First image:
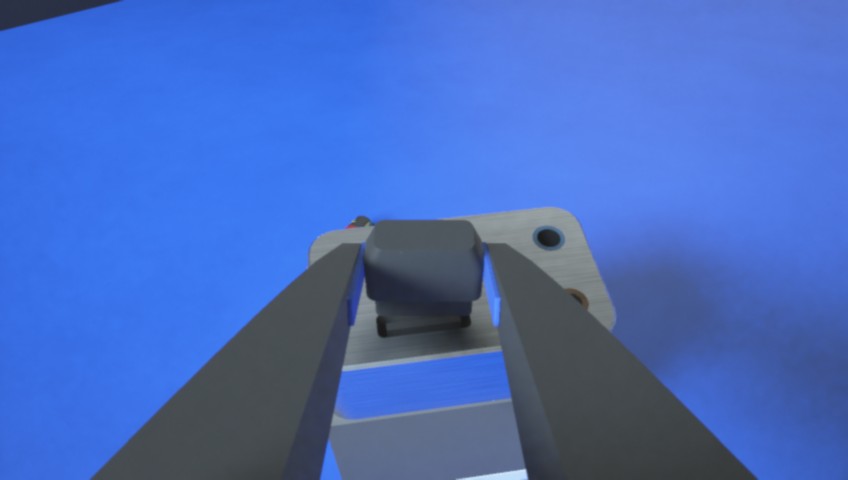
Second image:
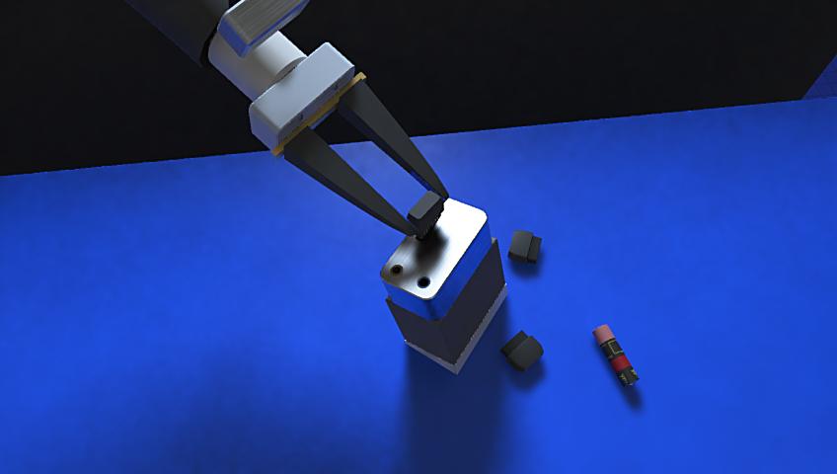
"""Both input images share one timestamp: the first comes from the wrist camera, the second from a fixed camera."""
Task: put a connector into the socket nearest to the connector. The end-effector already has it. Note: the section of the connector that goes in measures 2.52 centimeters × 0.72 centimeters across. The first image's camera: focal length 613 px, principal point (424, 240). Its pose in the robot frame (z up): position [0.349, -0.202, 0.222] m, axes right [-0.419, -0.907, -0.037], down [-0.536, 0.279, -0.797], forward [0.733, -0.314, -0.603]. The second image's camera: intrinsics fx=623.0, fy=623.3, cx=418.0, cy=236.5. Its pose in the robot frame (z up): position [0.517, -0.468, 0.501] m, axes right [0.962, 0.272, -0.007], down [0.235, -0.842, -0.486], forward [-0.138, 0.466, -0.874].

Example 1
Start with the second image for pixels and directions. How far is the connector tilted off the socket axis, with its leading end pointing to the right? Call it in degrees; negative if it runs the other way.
-4
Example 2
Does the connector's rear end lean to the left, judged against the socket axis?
No
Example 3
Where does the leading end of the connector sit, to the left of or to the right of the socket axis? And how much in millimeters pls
1 mm right
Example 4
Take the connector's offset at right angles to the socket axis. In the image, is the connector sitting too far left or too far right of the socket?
Right
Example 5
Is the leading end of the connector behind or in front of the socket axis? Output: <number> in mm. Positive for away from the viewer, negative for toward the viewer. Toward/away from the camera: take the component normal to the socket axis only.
-1
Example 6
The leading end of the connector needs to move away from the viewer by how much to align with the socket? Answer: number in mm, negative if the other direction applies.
+1
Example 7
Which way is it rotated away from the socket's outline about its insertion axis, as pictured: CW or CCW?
CW
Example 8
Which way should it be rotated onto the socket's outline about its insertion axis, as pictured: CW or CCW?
CCW
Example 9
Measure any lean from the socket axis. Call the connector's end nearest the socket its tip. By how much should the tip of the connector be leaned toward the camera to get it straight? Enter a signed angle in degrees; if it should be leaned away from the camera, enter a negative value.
7°
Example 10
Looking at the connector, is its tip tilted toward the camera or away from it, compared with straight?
away
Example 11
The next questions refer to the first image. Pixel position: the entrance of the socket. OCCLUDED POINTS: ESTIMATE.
(423, 320)
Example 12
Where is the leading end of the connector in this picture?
(423, 306)
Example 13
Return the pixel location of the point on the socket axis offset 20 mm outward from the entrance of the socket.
(423, 277)
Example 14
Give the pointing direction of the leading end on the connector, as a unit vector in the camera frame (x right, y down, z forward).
[0.00, 0.74, 0.68]
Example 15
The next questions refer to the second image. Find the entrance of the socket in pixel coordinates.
(427, 227)
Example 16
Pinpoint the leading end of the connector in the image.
(427, 224)
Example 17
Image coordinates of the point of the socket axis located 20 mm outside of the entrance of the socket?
(422, 210)
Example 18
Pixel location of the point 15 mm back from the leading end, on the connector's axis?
(425, 212)
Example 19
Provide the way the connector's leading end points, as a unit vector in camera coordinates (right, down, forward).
[0.11, 0.51, 0.85]
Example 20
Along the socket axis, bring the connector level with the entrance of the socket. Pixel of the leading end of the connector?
(429, 228)
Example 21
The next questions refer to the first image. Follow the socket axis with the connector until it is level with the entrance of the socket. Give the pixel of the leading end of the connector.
(423, 316)
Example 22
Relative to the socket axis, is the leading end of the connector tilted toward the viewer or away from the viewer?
Toward
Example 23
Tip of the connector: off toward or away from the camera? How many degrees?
Toward, 8°
